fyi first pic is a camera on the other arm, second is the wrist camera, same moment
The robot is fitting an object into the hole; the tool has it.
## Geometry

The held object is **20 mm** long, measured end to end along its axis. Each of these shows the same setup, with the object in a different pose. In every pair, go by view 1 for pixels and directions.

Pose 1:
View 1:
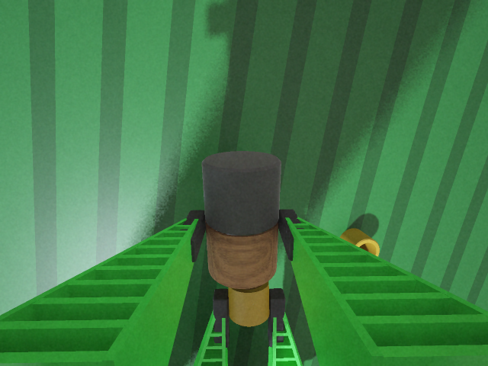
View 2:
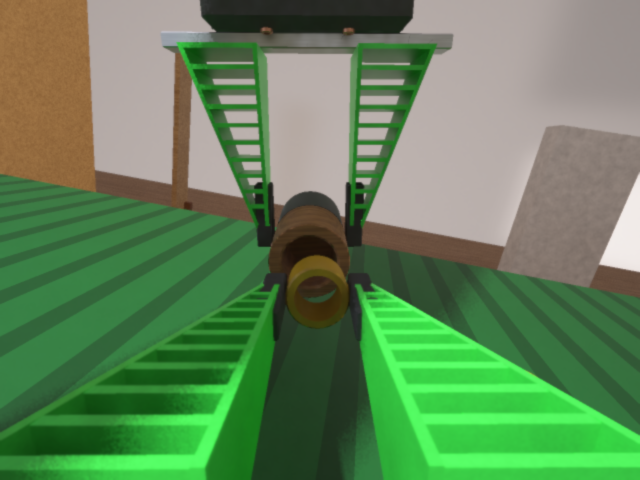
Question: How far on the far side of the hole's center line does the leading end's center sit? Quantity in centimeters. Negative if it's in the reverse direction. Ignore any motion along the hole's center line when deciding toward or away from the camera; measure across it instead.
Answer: 0.26
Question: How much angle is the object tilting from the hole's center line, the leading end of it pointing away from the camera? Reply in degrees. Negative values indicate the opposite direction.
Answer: 13
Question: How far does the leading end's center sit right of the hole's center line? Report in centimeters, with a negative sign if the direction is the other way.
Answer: 0.33
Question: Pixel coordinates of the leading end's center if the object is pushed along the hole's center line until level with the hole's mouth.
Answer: (248, 262)
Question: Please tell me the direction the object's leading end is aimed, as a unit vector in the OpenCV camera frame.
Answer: [-0.03, -0.99, -0.10]

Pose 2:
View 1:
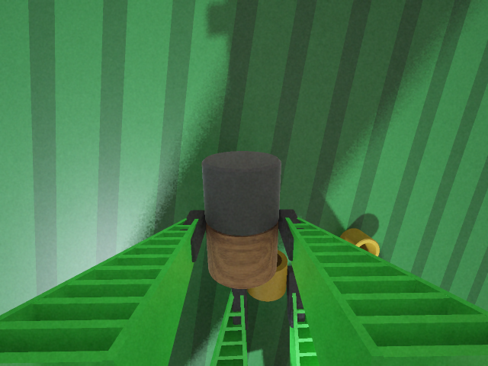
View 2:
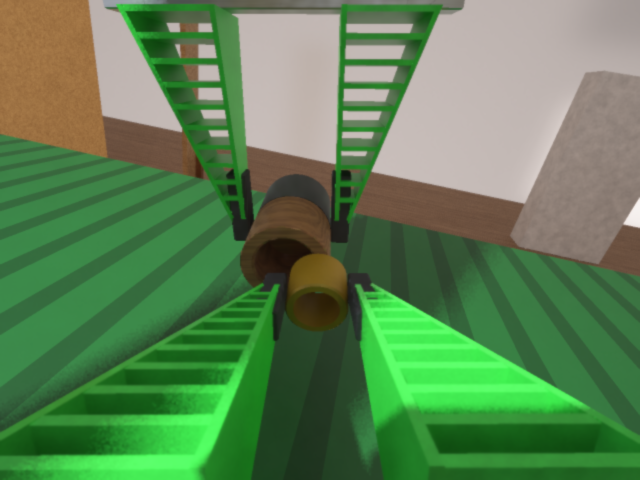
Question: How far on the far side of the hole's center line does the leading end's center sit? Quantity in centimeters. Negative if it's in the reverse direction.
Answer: 0.59
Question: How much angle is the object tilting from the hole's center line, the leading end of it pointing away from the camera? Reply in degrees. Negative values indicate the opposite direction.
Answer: 0
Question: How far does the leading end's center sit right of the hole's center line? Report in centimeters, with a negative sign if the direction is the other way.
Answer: 1.36
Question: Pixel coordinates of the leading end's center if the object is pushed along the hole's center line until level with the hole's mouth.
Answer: (266, 258)
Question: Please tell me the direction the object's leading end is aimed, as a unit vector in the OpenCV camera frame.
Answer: [-0.01, -0.94, -0.33]

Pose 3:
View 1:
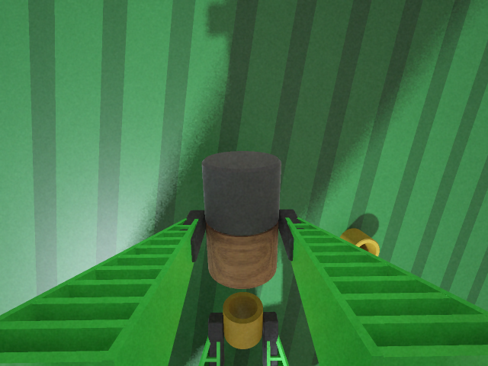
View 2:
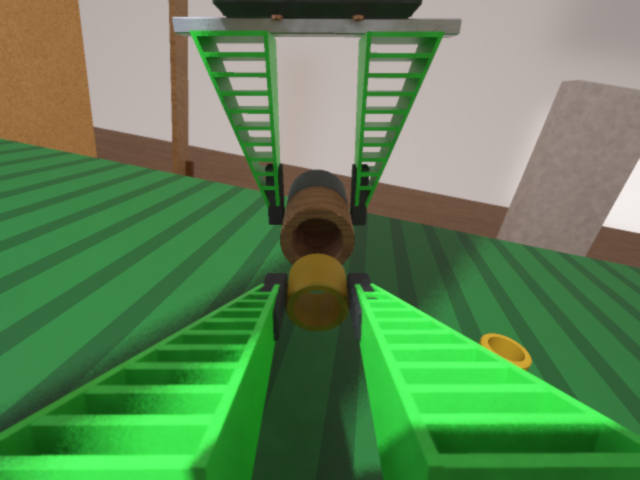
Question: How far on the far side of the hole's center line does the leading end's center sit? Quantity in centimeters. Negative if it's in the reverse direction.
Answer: 0.00
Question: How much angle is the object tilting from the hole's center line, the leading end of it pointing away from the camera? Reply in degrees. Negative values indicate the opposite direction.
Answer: 0
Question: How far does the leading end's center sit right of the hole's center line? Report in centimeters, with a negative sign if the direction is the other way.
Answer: 0.00
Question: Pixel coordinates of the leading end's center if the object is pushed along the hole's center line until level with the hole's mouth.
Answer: (242, 264)
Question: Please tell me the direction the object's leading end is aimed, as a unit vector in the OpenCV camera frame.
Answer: [-0.01, -0.94, -0.33]
